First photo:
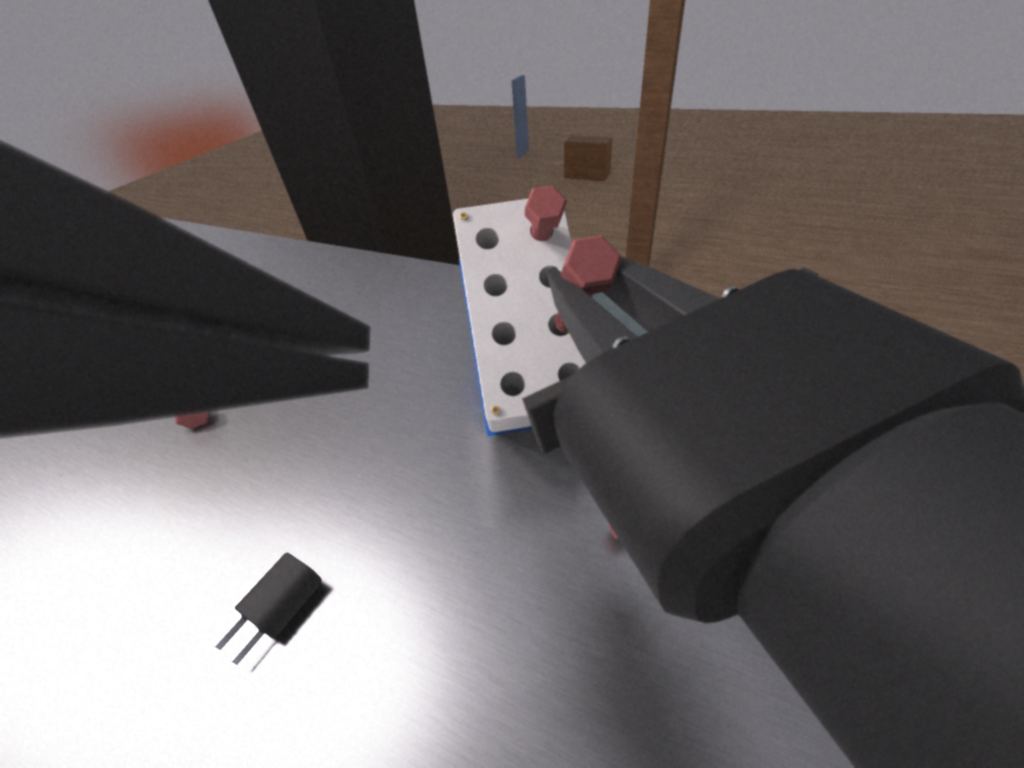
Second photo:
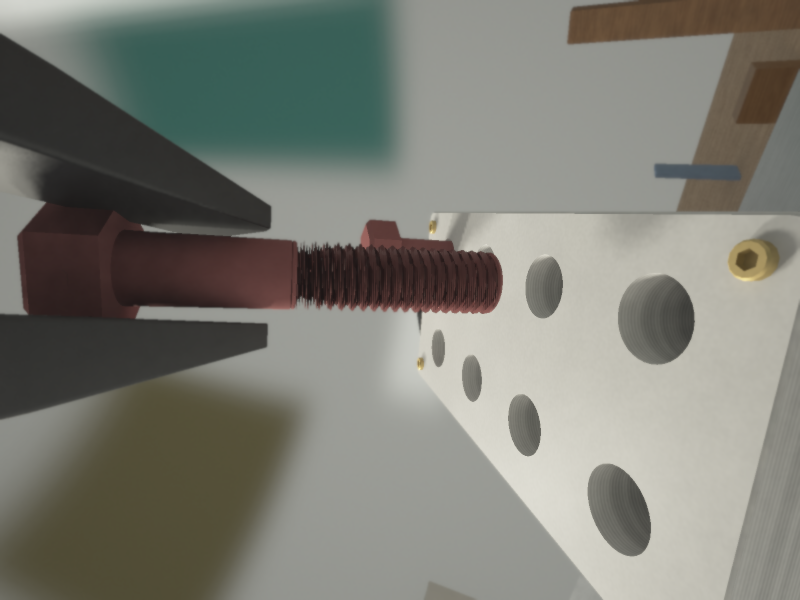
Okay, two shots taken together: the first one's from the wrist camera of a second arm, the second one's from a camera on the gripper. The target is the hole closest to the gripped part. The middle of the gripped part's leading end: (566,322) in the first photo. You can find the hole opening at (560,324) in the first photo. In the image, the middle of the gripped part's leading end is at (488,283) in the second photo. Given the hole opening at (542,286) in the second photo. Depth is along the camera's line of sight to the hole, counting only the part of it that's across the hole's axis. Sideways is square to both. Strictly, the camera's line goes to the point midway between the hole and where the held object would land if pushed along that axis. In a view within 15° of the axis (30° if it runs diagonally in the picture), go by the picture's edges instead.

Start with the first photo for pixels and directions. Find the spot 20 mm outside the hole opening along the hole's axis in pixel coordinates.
(565,312)
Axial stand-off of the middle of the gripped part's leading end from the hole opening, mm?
14.0 mm
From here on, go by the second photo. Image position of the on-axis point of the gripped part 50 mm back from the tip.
(203,271)
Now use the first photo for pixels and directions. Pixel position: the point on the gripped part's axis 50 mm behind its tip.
(583,282)
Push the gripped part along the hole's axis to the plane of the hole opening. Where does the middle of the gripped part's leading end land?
(562,330)
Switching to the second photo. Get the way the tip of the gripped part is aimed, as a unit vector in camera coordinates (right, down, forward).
[0.97, 0.03, 0.26]
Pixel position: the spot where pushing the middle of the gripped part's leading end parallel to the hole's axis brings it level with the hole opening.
(553,285)
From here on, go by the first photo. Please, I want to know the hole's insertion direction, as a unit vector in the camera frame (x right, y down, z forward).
[-0.02, 0.19, 0.98]
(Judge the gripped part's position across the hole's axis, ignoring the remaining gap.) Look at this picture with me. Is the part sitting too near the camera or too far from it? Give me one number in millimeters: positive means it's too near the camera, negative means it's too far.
+2.5 mm
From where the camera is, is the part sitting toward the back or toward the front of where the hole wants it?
front
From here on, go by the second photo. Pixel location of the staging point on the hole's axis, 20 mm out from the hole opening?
(452,282)
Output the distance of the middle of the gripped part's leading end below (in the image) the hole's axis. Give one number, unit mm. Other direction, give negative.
-0.3
